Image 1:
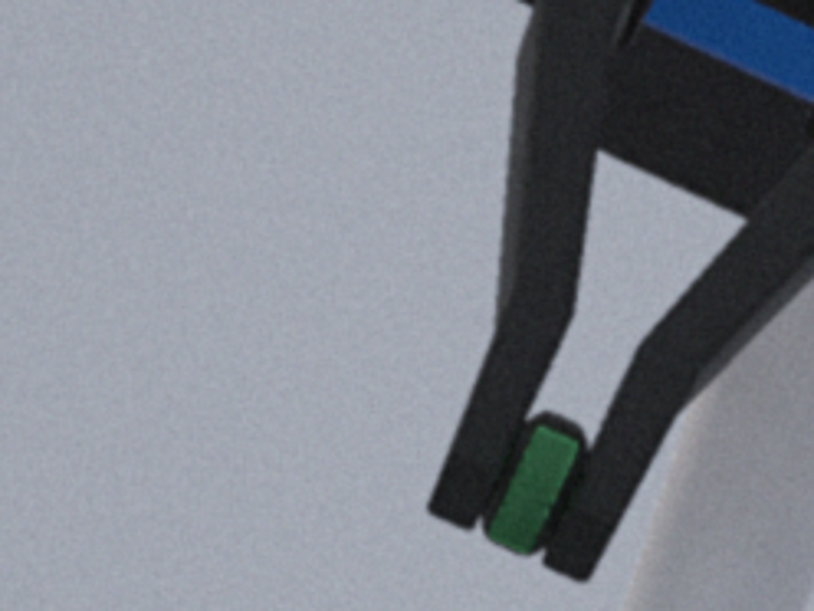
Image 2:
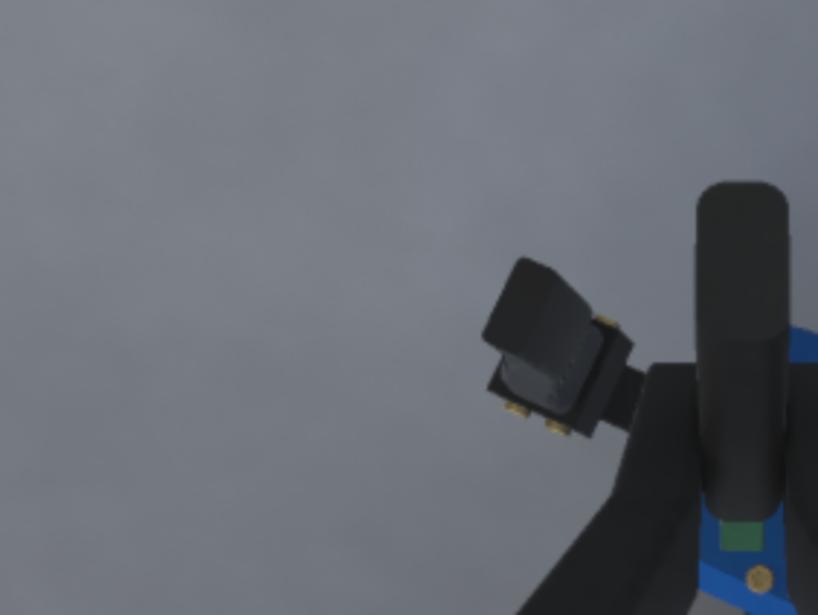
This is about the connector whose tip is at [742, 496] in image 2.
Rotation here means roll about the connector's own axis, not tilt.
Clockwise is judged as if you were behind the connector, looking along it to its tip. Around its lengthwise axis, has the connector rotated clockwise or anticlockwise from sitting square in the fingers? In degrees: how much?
0 deg
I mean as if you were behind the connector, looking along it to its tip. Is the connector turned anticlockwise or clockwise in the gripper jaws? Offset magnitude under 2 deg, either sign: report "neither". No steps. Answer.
neither
